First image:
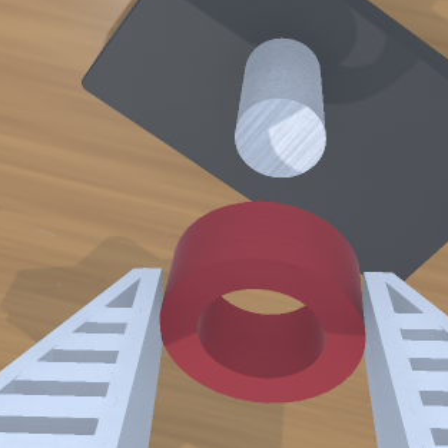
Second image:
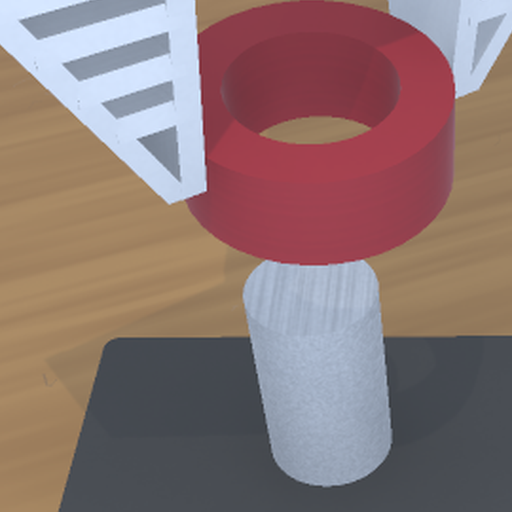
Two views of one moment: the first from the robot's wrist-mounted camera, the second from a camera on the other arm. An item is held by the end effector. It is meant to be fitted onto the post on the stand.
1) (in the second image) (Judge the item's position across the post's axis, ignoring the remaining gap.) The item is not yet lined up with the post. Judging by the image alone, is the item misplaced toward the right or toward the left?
Toward the right
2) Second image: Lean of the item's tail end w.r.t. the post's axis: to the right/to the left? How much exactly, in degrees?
Right, 1 degree
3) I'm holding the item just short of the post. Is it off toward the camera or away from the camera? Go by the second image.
It's off toward the camera.
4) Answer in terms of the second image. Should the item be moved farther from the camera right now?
Yes
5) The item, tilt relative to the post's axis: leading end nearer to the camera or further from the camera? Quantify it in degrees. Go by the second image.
Further, 5 degrees
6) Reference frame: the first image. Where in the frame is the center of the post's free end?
(280, 138)
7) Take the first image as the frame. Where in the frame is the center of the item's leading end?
(265, 273)
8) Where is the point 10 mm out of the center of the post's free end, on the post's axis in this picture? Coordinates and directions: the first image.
(279, 164)
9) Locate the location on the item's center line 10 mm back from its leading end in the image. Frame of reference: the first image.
(261, 318)
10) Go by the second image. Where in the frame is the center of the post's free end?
(311, 289)
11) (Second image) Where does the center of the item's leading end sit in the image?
(319, 170)
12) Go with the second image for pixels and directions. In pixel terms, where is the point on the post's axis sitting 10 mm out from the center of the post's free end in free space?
(303, 237)
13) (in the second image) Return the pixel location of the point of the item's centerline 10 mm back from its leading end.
(313, 107)
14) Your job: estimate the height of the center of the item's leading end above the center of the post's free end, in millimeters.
29 mm
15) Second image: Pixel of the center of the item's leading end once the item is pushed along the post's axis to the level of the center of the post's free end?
(339, 336)
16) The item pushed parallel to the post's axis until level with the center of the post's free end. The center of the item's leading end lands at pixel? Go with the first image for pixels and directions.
(270, 181)
